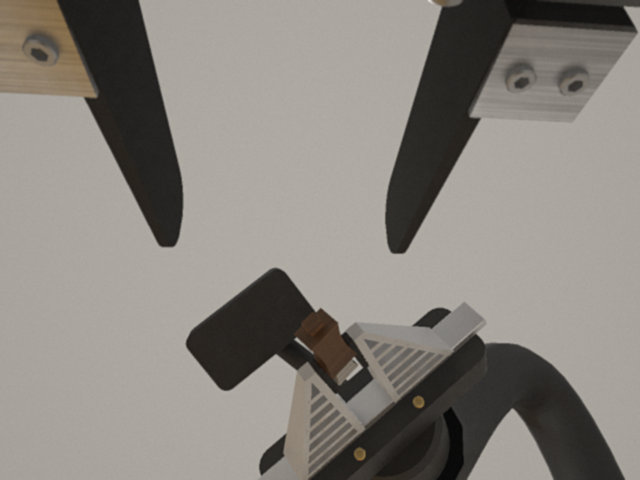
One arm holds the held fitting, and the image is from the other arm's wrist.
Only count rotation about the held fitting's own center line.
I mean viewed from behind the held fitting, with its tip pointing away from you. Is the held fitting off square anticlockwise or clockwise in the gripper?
clockwise
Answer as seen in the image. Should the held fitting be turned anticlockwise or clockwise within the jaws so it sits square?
clockwise
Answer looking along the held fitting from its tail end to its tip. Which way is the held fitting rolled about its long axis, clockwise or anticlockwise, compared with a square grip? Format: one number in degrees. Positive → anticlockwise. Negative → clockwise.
-7.3
